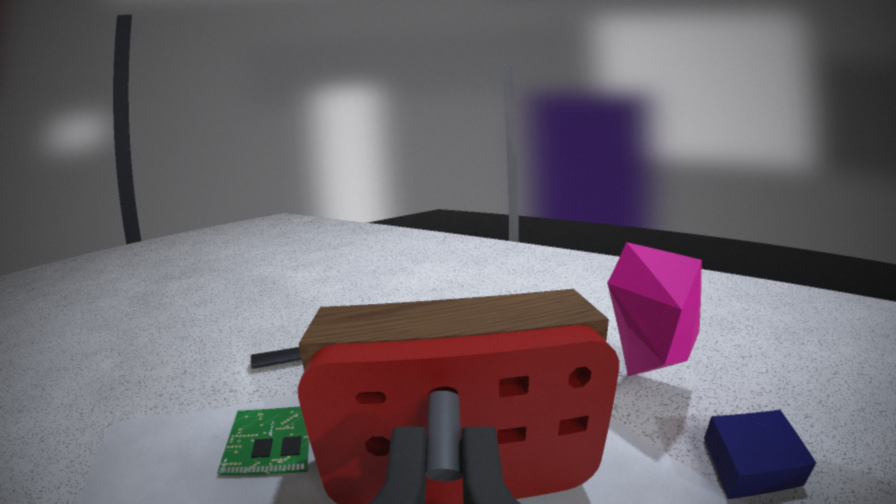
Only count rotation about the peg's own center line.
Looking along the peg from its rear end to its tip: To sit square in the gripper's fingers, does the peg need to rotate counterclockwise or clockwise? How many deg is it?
counterclockwise, 6 degrees
